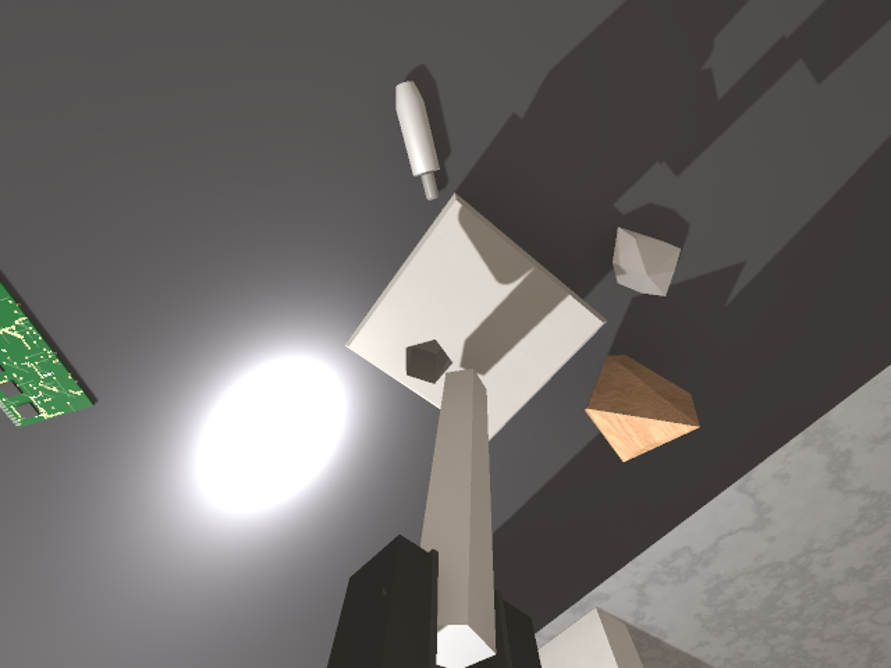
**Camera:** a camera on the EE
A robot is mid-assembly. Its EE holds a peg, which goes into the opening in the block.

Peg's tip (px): (463, 386)
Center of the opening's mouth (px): (427, 362)
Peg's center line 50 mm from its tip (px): (456, 492)
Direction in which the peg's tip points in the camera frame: [0.09, -0.46, 0.89]
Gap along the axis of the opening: 11.0 mm
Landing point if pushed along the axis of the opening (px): (462, 373)
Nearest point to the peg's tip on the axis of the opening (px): (425, 373)

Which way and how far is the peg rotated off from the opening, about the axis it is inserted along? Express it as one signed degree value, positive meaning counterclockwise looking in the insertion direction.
-4°

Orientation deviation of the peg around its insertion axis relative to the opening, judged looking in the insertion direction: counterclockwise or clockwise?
clockwise

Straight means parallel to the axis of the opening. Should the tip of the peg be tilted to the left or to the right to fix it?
The tip should be tilted to the left.

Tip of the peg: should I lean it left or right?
Left.

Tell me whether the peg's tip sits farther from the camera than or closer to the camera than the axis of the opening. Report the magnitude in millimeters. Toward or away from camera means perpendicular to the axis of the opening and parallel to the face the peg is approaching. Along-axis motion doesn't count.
Farther, 5.4 mm

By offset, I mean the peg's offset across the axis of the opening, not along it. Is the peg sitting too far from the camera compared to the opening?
Yes

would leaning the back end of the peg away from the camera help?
no

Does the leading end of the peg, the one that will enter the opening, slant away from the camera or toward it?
toward
